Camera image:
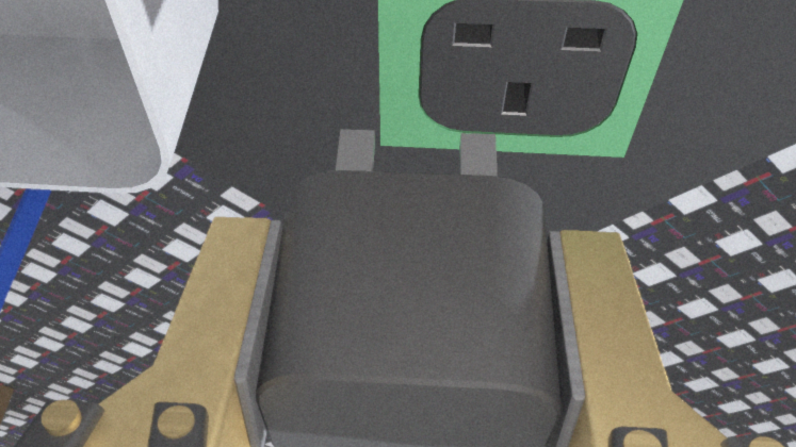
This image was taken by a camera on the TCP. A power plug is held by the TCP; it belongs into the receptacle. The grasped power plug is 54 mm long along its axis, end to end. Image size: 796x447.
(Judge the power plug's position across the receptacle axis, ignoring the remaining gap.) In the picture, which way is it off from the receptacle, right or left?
left
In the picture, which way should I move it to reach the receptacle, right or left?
right
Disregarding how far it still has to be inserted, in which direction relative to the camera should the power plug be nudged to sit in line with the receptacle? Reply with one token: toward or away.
toward
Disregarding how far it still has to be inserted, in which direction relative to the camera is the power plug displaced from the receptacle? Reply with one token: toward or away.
away
